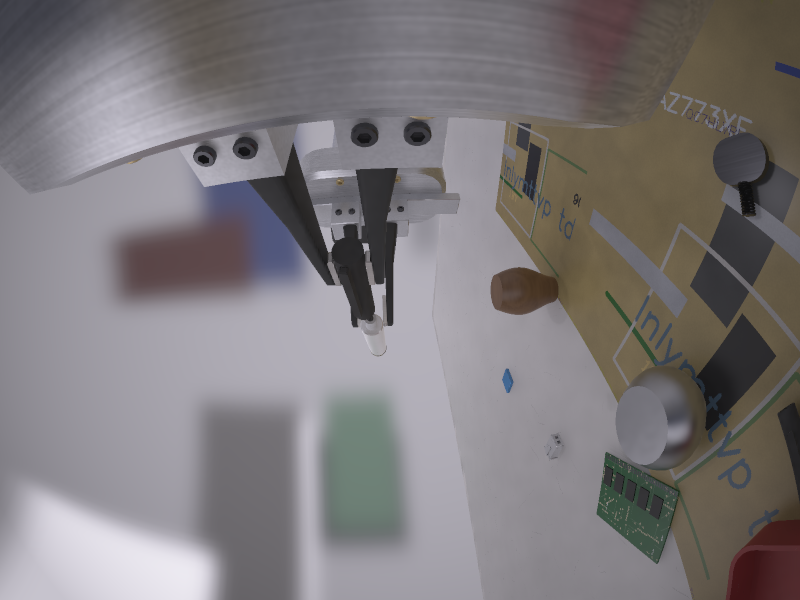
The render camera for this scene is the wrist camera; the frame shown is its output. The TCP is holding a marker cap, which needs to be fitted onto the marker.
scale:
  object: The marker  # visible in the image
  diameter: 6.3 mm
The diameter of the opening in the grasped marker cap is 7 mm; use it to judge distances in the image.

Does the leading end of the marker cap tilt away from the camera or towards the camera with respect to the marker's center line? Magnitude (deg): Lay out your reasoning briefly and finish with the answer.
Leading end at (364, 309)
30 mm back along its center line: (355, 278)
If it were straight, that would be at (356, 284)
The difference has a component of 5.7 px away from the camera
At about 2.71 px/mm, that's 5.7 / 2.71 = 2.1 mm
Its rear end leans asin(2.1 / 30) = 4° that way, so its leading end points towards the camera
=> Towards, 4°
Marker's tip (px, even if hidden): (368, 313)
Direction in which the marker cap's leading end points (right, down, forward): [0.00, 0.38, 0.93]
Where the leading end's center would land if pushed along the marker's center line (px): (365, 313)
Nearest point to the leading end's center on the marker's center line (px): (367, 309)
